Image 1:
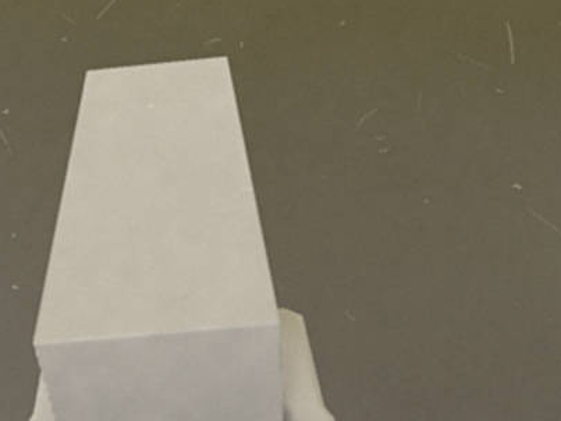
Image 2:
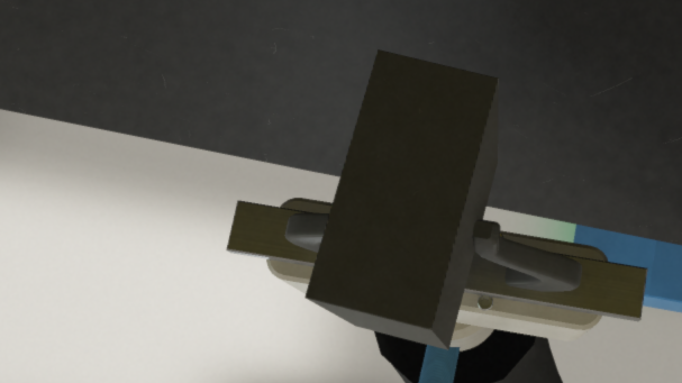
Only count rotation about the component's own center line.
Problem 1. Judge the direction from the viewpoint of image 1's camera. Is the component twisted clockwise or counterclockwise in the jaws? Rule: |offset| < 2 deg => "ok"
Counterclockwise

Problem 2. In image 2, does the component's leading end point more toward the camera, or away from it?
Toward
